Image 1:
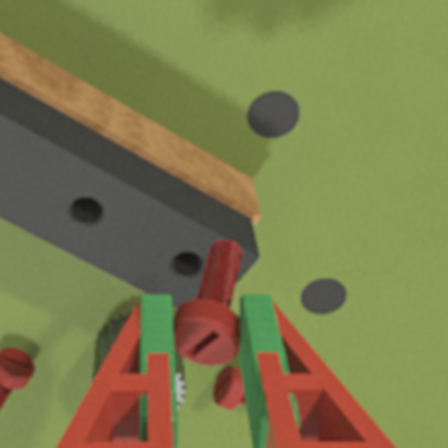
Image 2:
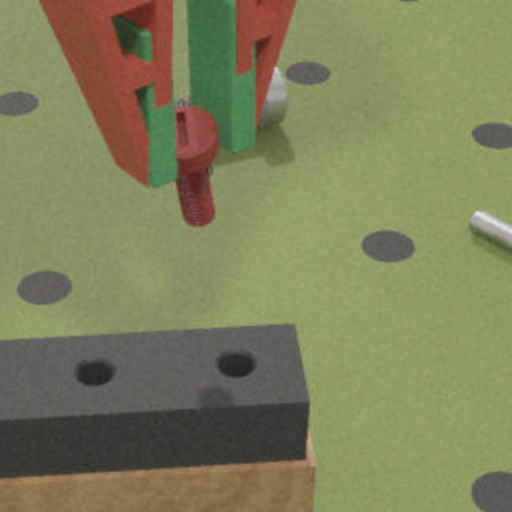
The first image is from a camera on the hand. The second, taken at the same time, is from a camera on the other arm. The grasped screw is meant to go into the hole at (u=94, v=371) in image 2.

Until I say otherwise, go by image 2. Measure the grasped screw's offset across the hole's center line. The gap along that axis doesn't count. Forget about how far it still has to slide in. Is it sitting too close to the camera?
No

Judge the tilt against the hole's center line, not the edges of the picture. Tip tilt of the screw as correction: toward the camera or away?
As correction, the tip should be tilted 15° toward the camera.

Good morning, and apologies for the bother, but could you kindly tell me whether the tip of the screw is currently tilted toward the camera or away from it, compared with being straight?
Away

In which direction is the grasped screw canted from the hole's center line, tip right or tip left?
right

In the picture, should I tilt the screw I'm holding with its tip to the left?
Yes
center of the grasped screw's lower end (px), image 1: (226, 250)
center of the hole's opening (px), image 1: (86, 211)
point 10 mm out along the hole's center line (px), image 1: (82, 240)
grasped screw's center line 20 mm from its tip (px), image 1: (205, 336)
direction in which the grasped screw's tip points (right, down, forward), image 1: [0.26, -0.58, 0.77]
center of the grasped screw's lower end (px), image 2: (199, 215)
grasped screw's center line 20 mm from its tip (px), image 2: (183, 136)
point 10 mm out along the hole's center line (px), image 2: (91, 328)
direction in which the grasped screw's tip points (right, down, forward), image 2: [0.13, 0.48, 0.87]
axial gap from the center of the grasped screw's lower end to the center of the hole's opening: 19.2 mm
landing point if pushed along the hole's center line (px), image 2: (200, 300)
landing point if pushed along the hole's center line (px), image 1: (217, 193)
